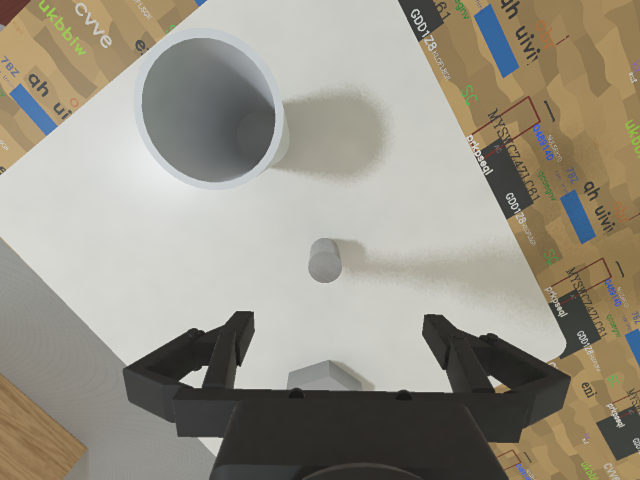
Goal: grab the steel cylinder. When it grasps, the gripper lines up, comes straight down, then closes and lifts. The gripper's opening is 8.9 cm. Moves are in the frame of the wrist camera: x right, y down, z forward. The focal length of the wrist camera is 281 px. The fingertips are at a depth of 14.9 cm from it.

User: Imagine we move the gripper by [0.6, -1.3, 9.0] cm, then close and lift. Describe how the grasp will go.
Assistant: A finger catches its edge, and pushes it aside.
